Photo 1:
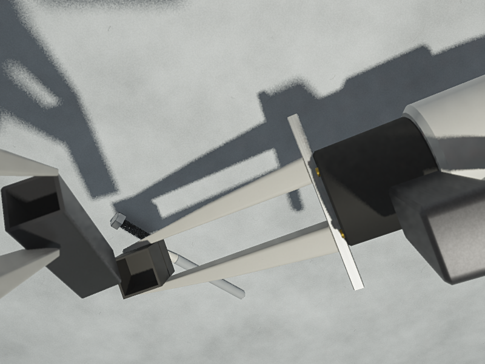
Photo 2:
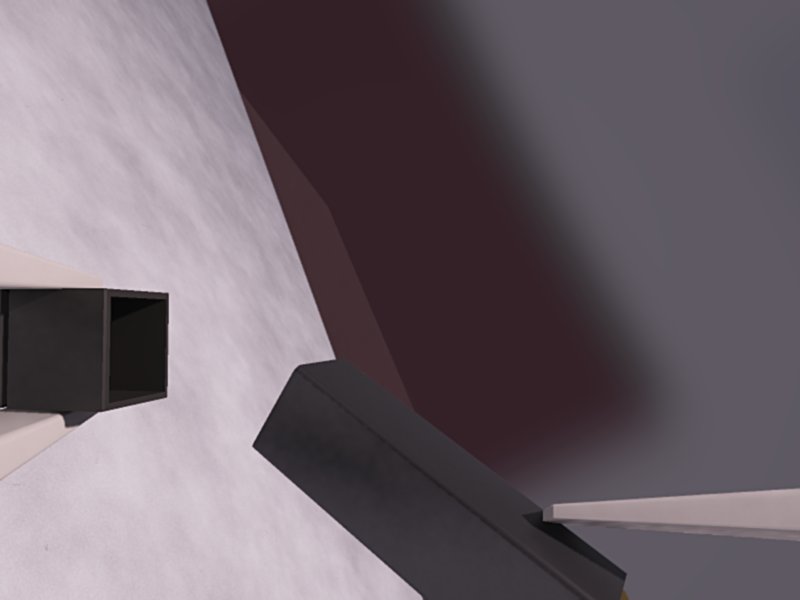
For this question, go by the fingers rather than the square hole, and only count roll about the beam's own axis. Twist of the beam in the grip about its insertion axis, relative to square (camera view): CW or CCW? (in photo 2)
CCW
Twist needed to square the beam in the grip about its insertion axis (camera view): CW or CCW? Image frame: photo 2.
CW
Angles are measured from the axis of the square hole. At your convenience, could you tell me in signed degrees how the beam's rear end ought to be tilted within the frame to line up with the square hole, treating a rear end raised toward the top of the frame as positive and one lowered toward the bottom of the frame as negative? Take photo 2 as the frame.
+34°
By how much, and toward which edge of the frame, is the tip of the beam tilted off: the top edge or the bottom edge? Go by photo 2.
34° toward the top edge
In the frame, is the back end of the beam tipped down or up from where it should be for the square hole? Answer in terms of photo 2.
down
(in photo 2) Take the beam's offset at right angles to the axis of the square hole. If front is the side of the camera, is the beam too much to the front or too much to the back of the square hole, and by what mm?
Too much to the back, 6.7 mm.
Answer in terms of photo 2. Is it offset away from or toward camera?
Away
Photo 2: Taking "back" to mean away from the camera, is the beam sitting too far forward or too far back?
too far back
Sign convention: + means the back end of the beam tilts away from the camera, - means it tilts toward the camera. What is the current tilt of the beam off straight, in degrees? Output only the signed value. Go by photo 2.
-9
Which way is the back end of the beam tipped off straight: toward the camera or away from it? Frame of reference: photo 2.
The back end is tipped toward the camera.
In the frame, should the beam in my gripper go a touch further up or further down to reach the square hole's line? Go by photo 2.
up
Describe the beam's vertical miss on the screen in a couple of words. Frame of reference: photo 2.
Too far down
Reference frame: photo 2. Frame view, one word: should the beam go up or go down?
up
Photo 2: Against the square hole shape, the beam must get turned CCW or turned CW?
CW
